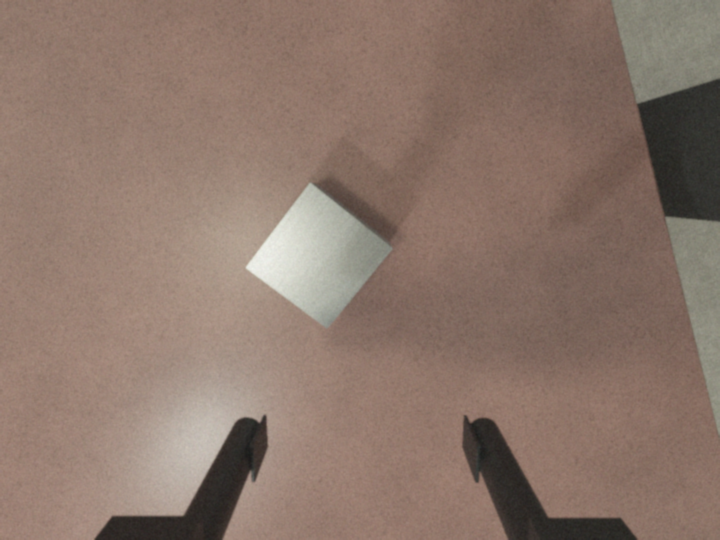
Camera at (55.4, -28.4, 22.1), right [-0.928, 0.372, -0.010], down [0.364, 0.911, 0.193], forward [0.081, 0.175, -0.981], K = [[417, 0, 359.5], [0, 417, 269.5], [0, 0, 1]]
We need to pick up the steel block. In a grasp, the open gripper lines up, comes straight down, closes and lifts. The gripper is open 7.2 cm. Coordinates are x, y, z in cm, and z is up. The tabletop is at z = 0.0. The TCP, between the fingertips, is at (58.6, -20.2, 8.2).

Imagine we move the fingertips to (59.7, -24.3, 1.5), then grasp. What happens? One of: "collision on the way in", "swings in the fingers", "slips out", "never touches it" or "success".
slips out

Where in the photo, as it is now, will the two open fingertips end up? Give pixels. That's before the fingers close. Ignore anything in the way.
(245, 294) and (386, 294)
